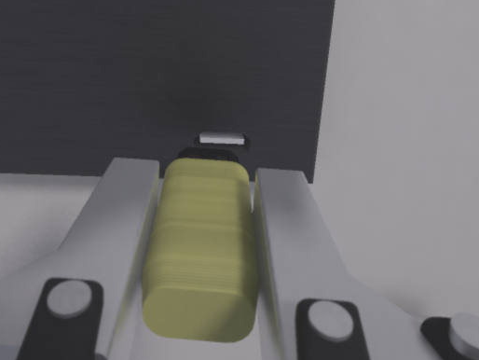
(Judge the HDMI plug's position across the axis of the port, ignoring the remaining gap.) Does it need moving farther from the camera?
Yes.

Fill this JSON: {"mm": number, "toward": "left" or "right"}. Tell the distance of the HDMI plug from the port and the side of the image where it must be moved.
{"mm": 4, "toward": "right"}

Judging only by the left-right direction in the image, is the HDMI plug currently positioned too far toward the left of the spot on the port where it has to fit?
Yes

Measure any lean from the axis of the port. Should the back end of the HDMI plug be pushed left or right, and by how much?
Right, 6°

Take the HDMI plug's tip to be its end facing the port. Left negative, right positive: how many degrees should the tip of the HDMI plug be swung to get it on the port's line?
-6°

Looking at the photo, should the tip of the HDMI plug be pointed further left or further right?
It should be pointed further left.
